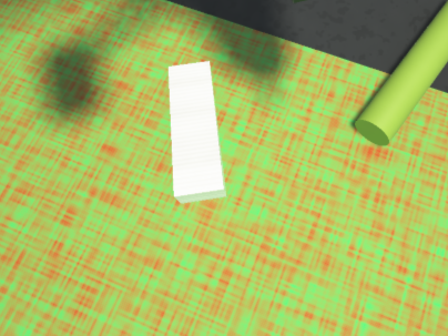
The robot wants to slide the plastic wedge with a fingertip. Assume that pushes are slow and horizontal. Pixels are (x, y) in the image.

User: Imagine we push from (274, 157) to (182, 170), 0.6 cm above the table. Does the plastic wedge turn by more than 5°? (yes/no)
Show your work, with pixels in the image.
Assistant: In the image, it goes mostly left.
The center of mass is at (196, 142).
The push's line passes below the center of mass.
Pushing left, below the center of mass, turns it clockwise.
Answer: yes
